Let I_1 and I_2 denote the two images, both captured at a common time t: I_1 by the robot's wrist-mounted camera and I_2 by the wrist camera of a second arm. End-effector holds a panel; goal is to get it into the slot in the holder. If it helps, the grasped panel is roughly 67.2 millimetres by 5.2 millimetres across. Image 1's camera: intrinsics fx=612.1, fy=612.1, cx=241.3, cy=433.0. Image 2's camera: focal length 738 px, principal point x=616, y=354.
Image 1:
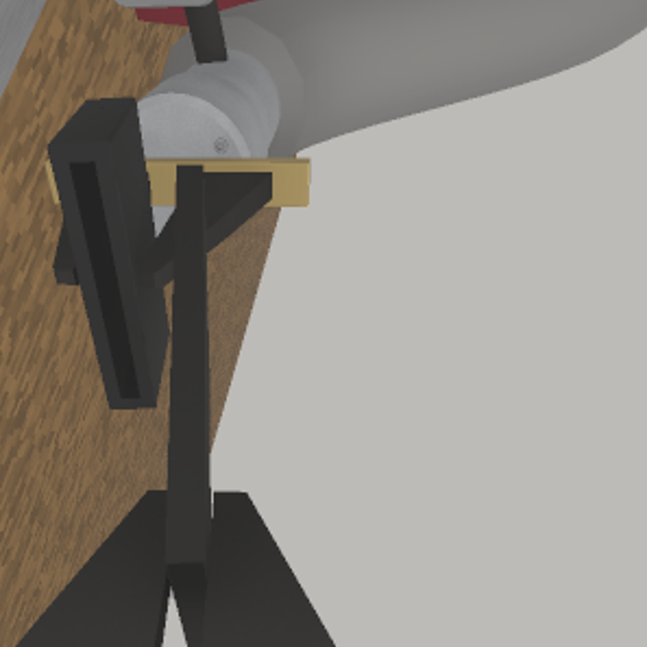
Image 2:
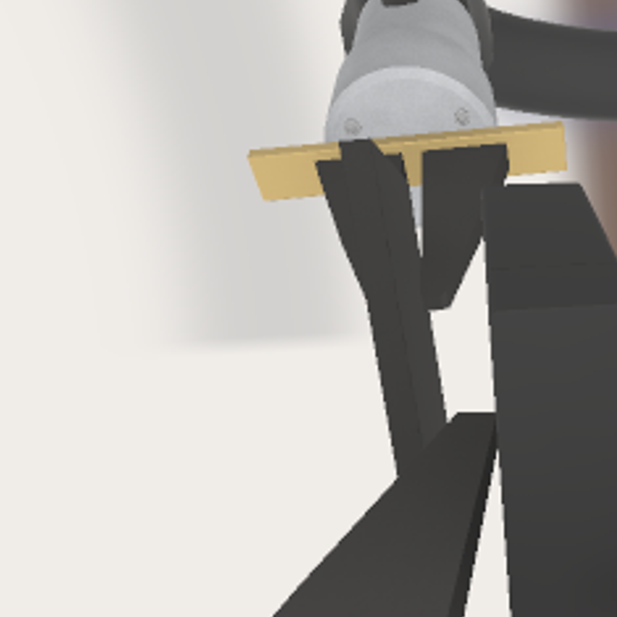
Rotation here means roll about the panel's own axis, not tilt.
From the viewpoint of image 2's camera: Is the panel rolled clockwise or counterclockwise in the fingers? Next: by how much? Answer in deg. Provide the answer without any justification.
0 deg
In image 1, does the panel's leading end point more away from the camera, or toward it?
Away
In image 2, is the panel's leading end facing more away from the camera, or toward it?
Toward
